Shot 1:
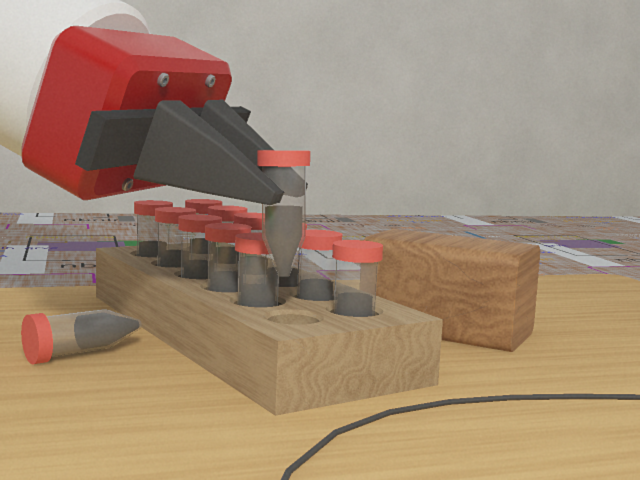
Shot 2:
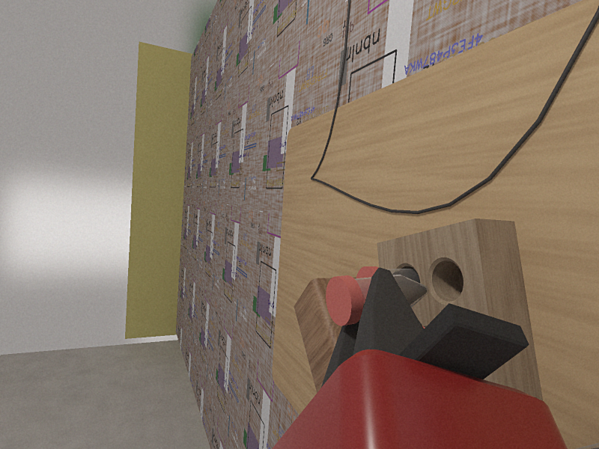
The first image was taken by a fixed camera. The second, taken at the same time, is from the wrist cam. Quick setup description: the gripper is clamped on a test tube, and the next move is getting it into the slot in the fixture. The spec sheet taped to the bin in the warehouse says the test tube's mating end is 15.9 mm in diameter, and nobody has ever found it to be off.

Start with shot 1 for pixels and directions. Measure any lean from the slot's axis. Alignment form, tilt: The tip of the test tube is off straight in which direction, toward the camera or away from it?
The tip is off straight by 3° toward the camera.
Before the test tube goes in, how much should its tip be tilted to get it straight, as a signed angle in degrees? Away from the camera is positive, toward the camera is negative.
+3°
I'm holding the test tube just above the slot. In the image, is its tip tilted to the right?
Yes
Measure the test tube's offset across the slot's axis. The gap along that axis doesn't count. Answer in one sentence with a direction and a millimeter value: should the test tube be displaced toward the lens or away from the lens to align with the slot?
It should be displaced 2.1 mm toward the lens.
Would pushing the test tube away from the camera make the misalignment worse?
Yes
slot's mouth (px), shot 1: x=293, y=316
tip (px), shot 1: x=283, y=275
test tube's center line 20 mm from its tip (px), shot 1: x=283, y=221
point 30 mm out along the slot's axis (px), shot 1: x=296, y=236
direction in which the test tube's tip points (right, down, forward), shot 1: [0.00, 0.99, 0.11]
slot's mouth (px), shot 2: x=444, y=280
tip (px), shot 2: x=425, y=290
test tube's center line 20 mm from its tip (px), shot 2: x=389, y=294
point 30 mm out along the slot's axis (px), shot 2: x=393, y=282
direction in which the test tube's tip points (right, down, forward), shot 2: [0.90, -0.02, 0.44]
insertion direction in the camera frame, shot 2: [0.91, 0.04, 0.42]
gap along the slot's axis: 14.8 mm
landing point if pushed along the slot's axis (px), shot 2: x=449, y=289
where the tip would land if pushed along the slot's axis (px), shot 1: x=282, y=314
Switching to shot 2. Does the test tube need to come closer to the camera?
No.
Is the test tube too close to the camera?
Yes.
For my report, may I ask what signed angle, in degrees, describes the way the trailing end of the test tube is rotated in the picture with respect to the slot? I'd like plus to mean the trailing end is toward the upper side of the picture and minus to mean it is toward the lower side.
-3°
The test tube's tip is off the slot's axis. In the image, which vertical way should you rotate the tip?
Down
